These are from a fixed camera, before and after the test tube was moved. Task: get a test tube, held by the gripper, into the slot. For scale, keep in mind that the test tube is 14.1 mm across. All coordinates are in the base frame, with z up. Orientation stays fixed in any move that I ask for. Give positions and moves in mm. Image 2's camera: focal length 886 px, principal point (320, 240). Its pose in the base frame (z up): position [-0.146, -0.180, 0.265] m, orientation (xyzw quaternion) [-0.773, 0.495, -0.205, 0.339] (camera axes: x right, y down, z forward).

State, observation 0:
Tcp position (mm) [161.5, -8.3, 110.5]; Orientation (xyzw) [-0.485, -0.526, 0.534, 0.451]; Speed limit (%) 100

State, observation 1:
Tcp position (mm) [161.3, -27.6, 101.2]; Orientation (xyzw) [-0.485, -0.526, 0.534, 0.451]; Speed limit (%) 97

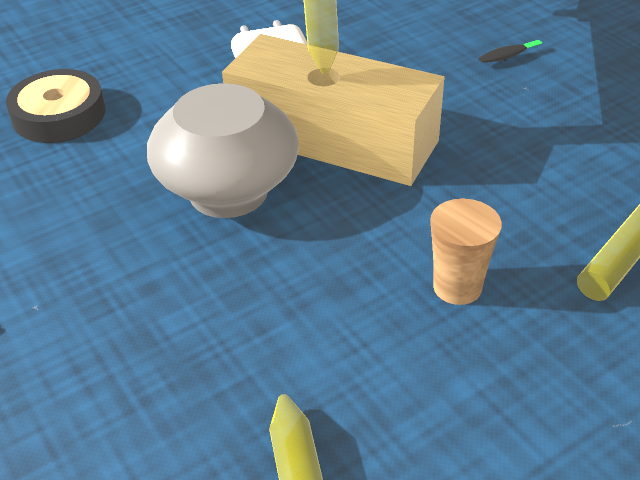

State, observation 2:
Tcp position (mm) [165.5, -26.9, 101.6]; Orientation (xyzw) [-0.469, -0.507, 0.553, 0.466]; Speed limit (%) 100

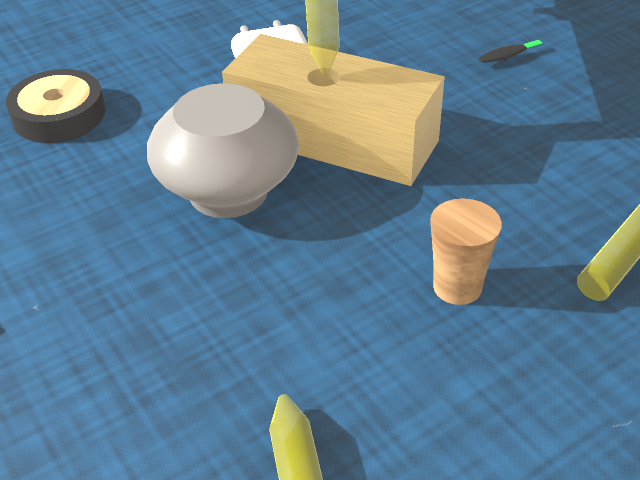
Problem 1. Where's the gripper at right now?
[165.5, -26.9, 101.6]
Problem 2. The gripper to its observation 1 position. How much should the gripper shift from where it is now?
[-4.2, -0.7, -0.4]
